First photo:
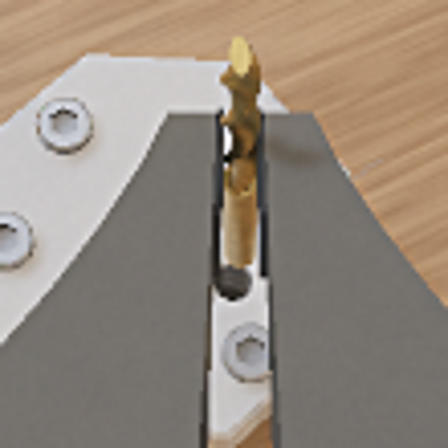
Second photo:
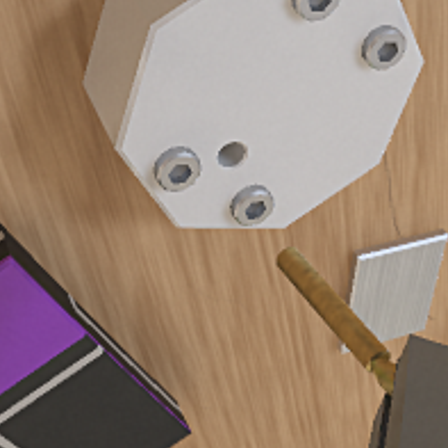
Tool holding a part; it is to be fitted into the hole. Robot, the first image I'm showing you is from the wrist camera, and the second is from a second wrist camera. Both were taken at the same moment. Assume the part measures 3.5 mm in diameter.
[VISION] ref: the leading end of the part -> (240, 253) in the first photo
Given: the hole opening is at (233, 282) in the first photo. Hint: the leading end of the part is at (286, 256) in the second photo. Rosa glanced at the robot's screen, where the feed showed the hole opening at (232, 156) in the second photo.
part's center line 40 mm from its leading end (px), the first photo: (240, 101)
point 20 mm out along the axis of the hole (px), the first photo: (243, 239)
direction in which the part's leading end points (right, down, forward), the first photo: [0.00, 0.37, 0.93]
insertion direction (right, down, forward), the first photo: [-0.06, 0.31, 0.95]
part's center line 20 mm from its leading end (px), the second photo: (370, 352)
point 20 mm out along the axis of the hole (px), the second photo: (287, 237)
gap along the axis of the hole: 24.8 mm
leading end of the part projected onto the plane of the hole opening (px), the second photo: (217, 151)
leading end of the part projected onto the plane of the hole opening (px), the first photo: (227, 304)

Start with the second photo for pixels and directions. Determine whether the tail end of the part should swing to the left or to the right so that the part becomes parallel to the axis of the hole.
left

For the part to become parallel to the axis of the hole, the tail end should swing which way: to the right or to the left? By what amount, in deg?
left, 5.3°

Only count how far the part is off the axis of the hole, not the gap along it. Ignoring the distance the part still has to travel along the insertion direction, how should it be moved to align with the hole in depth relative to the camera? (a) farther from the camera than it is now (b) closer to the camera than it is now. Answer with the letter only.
a

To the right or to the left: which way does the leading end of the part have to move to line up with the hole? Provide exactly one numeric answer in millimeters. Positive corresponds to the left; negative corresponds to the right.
-1.5

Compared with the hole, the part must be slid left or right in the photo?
Right

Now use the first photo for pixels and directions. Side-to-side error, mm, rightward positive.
-0.7 mm
